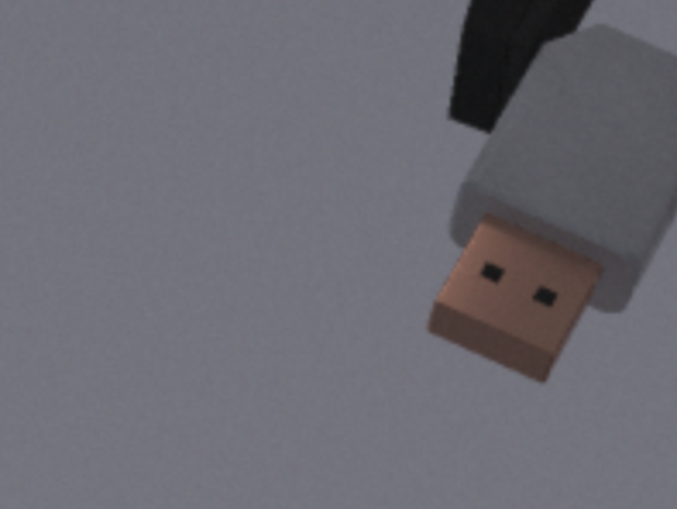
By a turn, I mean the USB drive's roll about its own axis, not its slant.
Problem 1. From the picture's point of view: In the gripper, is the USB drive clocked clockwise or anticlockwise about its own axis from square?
clockwise
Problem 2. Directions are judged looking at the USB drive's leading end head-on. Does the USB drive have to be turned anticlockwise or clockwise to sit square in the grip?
anticlockwise
